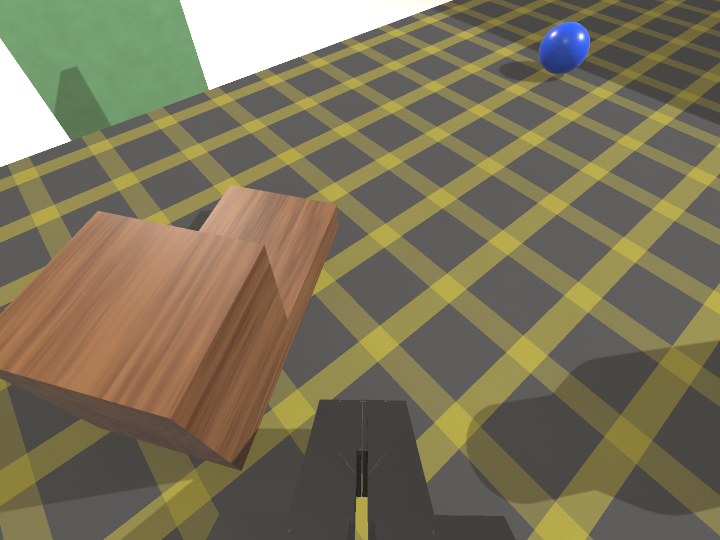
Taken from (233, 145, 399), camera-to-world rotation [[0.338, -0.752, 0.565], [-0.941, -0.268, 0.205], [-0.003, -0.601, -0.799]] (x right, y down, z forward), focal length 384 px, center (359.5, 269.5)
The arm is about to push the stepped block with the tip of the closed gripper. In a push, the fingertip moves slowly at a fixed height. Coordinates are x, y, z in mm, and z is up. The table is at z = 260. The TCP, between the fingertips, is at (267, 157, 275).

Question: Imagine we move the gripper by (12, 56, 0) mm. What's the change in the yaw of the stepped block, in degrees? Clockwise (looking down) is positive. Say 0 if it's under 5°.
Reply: 0
